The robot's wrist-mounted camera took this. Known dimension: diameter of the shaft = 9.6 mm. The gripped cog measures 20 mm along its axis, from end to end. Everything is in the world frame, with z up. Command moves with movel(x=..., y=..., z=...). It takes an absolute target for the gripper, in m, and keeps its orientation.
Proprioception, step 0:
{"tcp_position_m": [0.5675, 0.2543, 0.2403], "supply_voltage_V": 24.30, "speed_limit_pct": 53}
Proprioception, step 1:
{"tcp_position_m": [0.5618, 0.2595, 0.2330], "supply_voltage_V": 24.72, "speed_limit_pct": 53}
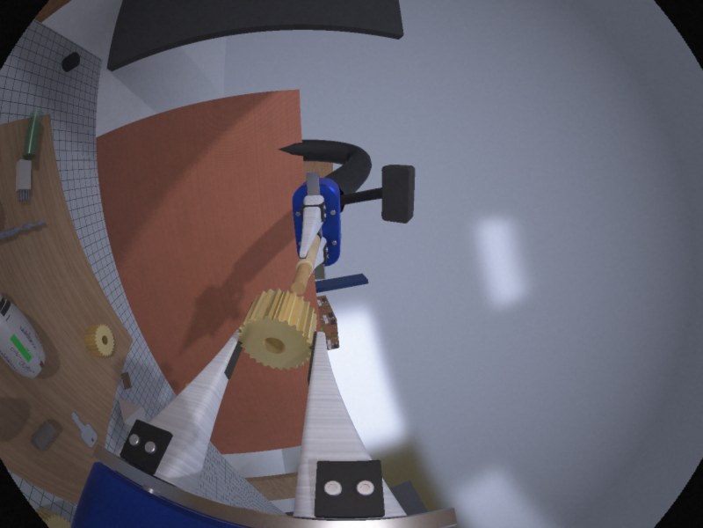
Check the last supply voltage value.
24.72 V
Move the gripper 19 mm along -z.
movel(x=0.5618, y=0.2595, z=0.2140)
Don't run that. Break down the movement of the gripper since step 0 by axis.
[-0.0057, 0.0052, -0.0073]
